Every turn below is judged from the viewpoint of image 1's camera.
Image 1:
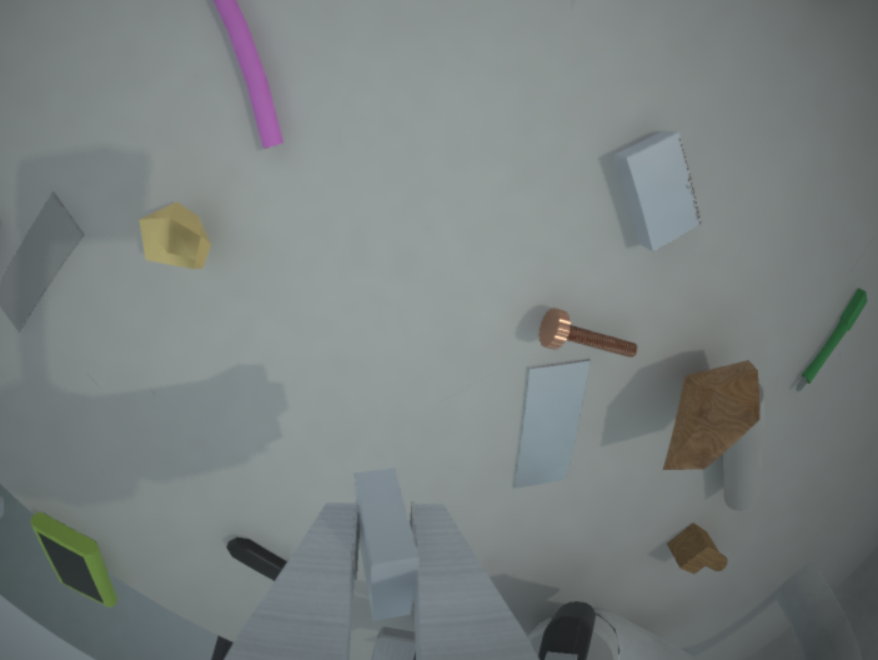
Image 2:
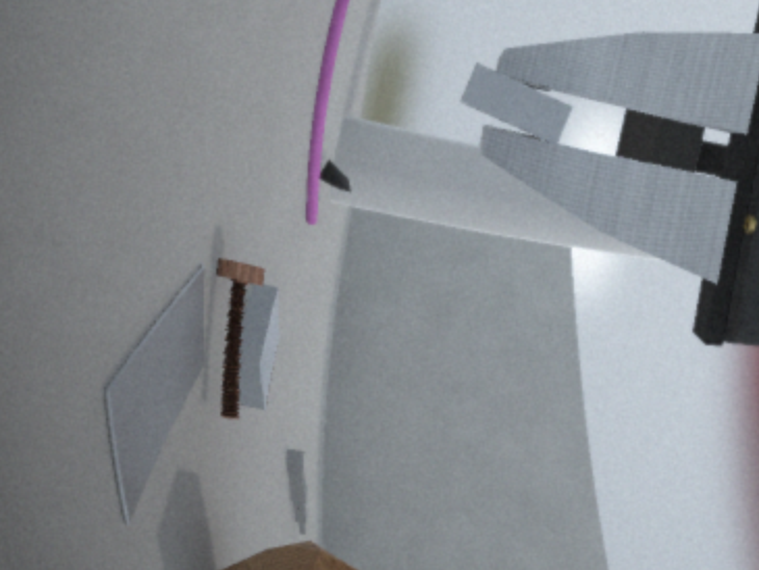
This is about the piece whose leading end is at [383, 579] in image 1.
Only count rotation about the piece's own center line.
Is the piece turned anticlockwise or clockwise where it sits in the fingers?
anticlockwise

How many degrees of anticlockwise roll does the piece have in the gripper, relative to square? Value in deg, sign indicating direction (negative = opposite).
+11
